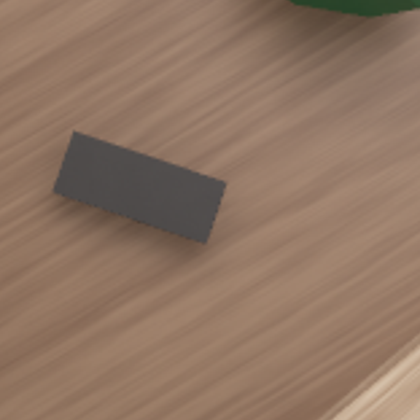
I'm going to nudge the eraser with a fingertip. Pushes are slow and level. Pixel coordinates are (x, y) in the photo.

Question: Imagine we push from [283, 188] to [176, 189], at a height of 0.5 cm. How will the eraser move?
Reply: It slides along with almost no turn.
